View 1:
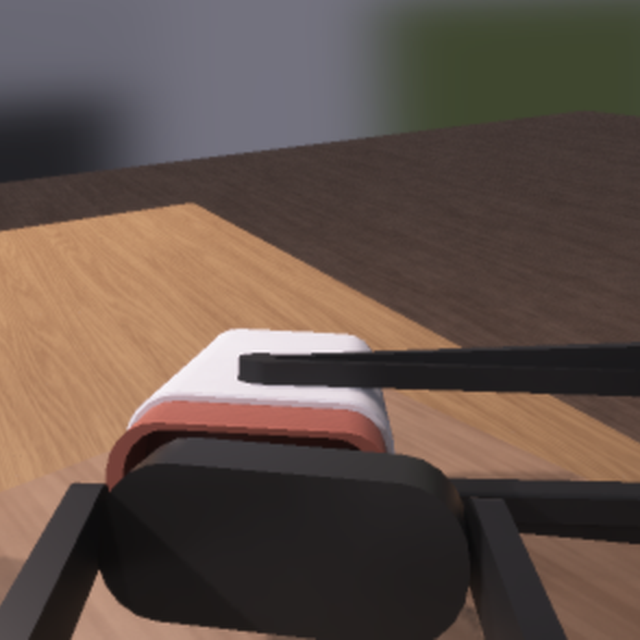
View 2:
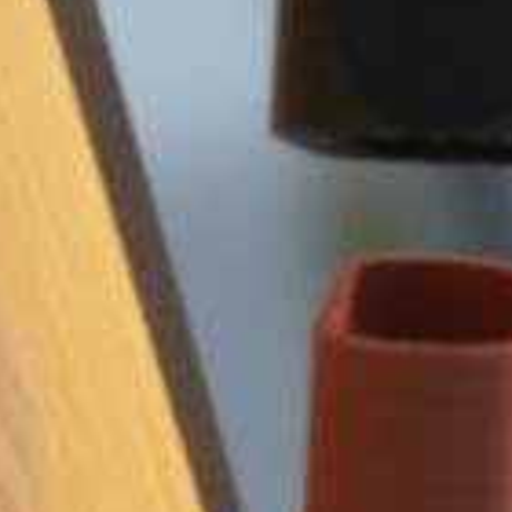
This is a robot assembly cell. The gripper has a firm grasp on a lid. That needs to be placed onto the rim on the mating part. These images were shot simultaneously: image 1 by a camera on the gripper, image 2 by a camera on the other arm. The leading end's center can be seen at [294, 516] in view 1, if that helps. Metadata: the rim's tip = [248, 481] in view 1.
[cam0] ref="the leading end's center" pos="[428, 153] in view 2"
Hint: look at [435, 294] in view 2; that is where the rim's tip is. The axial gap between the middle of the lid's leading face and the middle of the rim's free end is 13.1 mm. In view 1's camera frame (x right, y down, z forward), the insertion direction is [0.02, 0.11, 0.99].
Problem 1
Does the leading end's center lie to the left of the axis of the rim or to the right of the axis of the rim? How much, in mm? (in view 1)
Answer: Right, 9 mm
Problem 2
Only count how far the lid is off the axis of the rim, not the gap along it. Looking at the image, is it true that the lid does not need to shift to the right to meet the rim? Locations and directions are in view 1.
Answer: Yes
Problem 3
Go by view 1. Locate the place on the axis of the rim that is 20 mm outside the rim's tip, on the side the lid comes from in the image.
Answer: [233, 520]
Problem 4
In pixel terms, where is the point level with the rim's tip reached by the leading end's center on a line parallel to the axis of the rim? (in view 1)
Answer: [299, 491]
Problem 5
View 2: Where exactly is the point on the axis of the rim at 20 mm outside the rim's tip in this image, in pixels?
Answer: [447, 69]
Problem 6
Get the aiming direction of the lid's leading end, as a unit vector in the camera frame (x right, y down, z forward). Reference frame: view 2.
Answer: [-0.04, 0.99, -0.11]
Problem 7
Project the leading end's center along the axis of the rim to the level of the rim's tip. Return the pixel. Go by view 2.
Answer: [420, 311]
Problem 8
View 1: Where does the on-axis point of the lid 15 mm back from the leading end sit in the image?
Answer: [278, 552]
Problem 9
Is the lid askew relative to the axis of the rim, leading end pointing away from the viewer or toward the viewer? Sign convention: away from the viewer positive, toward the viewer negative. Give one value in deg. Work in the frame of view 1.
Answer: -2
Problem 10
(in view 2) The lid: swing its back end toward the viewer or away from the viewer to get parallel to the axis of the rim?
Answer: Toward
